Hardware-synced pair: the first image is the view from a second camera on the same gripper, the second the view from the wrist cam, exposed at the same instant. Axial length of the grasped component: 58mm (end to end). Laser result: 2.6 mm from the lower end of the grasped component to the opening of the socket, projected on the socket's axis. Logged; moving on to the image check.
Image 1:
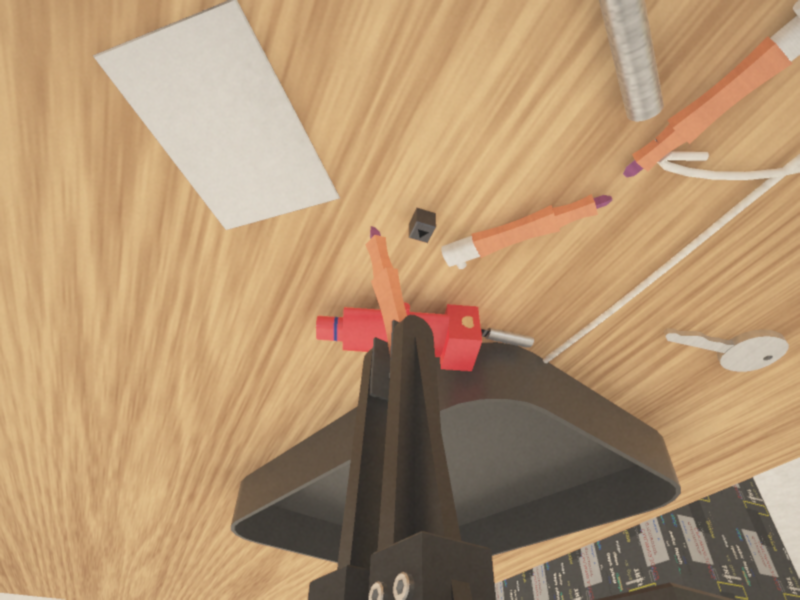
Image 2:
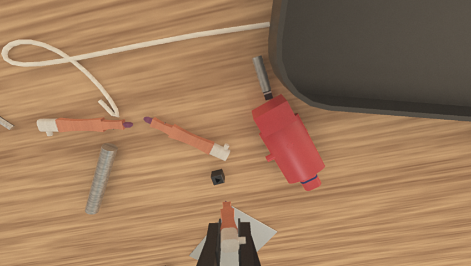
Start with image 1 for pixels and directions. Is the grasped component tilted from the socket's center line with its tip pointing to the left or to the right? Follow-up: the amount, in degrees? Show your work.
Tip at (371,227)
30 mm back along its center line: (392,309)
If it were straight, that would be at (366,295)
The difference has a component of 26.3 px to the right
At about 3.45 px/mm, that's 26.3 / 3.45 = 7.6 mm
Its rear end leans asin(7.6 / 30) = 15° that way, so its tip points to the left
Answer: 15 degrees left
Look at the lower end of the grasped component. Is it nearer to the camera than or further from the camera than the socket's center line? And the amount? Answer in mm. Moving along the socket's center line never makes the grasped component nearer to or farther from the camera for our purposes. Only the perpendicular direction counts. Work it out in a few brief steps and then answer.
Image 1: tip at (371,227), socket at (422,233)
Image 2: tip at (226,202), socket at (217,180)
Let g be the gap along the axis, d the offset away from image 1's camera, and s the offset to the right in image 1
s ≈ -16.5 mm
In image 1 it looks -2.4 mm out along the axis: 0.65 g + 0.76 d + 0.06 s = -2.4
In image 2 it looks 13.8 mm out along the axis: 0.56 g - 0.56 d - 0.61 s = 13.8
Solving: g = 2.6 mm, d = -4.1 mm
Answer: 4.1 mm nearer
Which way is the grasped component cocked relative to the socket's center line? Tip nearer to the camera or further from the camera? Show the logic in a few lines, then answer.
If it were straight, the grasped component would be seen about 40° from end-on
It's seen about 56° from end-on
Its rear end leans 56 - 40 = 16° further from the camera, so its tip points nearer to the camera
Answer: nearer
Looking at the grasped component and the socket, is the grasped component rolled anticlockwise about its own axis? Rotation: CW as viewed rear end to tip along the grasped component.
no
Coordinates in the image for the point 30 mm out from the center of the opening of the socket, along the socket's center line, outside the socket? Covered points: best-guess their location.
(423,300)
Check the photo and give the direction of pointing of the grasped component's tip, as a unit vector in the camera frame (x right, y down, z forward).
[-0.23, -0.87, 0.43]
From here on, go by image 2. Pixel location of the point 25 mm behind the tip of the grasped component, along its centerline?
(227,216)
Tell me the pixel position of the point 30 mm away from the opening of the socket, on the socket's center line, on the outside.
(213,211)
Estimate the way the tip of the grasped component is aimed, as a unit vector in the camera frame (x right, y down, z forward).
[-0.06, -0.02, 1.00]
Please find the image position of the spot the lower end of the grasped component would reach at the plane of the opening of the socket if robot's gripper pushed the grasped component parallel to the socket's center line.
(226,199)
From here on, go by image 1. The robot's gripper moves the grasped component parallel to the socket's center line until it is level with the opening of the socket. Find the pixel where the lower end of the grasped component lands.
(372,221)
